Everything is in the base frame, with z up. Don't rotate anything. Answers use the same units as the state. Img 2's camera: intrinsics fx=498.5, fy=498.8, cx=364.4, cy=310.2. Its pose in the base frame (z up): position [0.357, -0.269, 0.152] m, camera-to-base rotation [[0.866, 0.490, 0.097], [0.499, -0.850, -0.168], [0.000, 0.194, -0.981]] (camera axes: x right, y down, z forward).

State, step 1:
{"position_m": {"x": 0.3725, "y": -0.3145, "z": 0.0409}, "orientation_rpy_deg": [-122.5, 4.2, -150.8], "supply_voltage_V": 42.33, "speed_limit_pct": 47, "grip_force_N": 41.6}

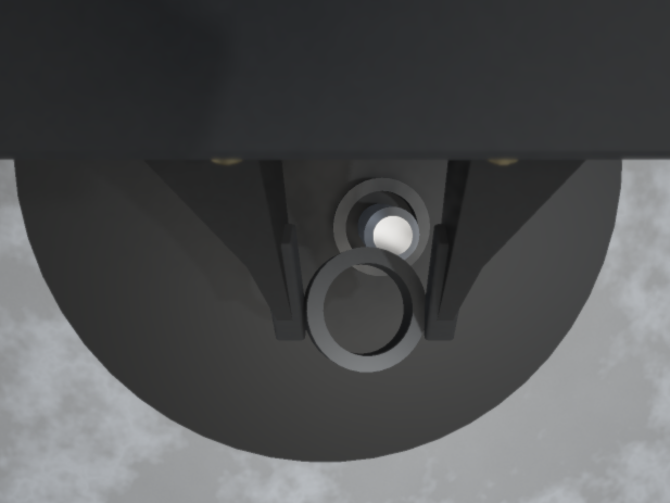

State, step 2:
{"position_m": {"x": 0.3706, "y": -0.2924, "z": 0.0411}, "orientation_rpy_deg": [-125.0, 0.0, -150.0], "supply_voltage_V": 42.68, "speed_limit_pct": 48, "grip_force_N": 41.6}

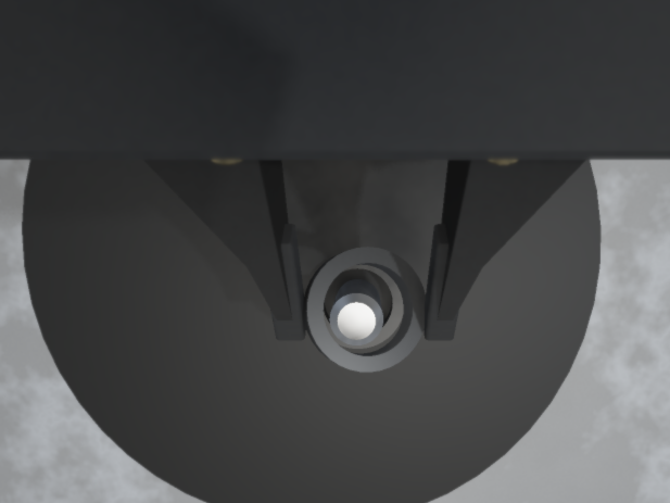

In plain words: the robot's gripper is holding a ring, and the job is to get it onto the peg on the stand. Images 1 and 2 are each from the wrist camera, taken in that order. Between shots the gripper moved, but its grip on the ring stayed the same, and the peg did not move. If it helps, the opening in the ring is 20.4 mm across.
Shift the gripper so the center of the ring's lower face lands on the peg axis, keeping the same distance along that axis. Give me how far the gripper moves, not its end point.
{"x": 0.0009, "y": -0.0043, "z": 0.0000}
